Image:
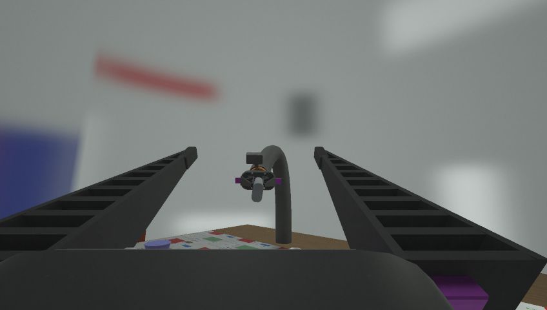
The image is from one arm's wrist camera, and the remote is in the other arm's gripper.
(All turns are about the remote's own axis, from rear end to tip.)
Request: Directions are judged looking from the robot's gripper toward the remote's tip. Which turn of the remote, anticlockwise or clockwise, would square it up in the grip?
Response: clockwise
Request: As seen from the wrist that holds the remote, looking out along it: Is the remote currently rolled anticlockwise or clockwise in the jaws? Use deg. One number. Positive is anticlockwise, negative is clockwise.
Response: 7
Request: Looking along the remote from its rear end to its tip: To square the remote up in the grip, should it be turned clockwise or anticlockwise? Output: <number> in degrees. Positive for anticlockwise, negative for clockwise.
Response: -7
